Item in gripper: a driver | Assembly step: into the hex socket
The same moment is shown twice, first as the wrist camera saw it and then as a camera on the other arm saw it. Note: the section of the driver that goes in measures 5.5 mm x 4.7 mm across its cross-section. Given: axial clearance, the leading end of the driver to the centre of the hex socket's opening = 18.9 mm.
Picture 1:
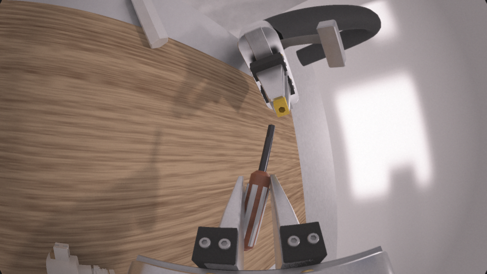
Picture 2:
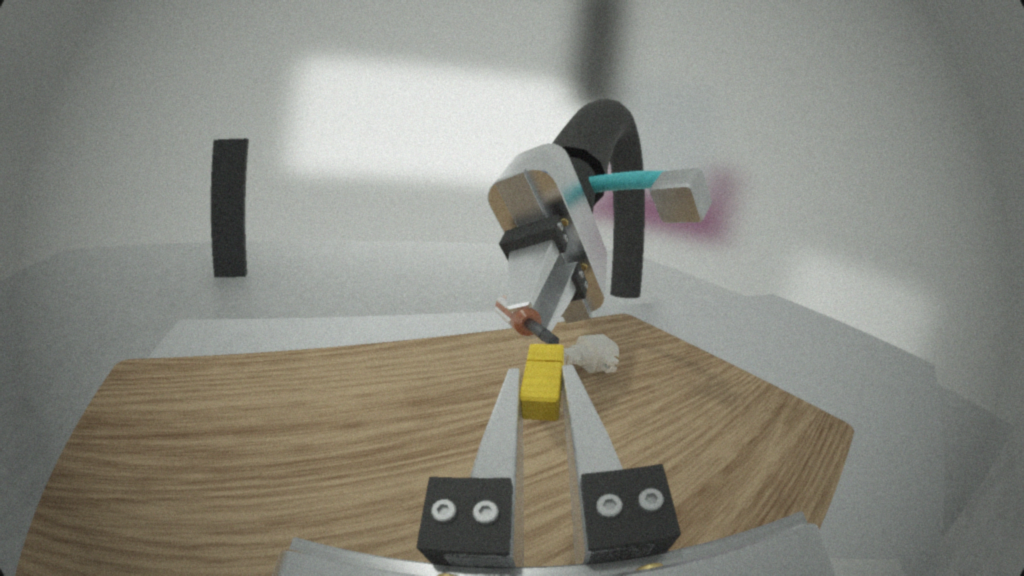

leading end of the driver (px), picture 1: x=272, y=125
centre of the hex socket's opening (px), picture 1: x=281, y=110
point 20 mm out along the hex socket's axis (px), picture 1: x=284, y=123
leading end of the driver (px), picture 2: x=553, y=341
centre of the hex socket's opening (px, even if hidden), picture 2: x=547, y=356
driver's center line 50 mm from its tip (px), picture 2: x=521, y=317
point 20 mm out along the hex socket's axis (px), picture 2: x=552, y=320
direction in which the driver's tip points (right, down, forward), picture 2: [0.23, 0.11, -0.97]
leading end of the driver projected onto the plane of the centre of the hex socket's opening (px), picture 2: x=549, y=375
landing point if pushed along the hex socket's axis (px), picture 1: x=270, y=112
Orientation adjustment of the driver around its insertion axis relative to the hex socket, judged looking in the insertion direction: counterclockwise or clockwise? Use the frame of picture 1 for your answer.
counterclockwise
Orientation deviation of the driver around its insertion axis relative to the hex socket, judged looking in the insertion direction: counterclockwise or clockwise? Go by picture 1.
clockwise
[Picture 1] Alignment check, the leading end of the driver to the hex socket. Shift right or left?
right
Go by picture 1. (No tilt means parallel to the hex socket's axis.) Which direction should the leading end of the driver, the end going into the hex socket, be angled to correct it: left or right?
left
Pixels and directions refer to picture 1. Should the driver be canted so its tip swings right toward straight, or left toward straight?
Left
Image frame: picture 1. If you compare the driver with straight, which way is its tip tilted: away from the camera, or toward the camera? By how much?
Toward the camera, 30 degrees
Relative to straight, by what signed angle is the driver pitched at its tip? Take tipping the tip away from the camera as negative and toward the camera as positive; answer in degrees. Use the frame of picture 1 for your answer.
+30°
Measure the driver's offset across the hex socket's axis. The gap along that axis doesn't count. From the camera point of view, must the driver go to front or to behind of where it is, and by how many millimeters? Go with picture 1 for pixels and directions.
To front, 1.4 mm
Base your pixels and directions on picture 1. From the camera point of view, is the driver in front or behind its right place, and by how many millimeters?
Behind, 1.4 mm
